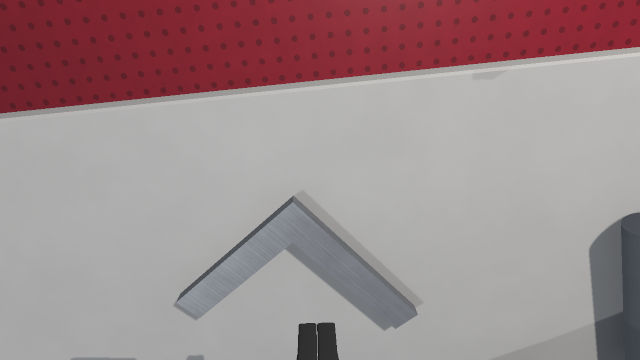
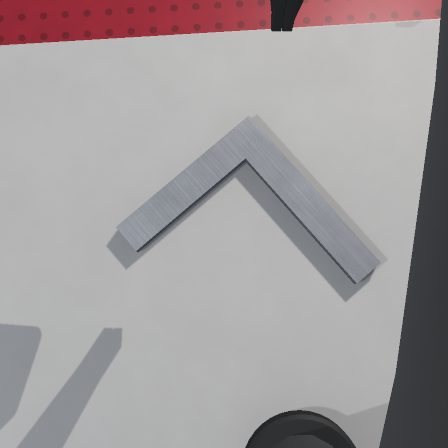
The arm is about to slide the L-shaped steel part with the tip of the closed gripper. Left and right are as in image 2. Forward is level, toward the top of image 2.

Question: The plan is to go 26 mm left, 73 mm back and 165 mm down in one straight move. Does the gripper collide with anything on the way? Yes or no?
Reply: Yes
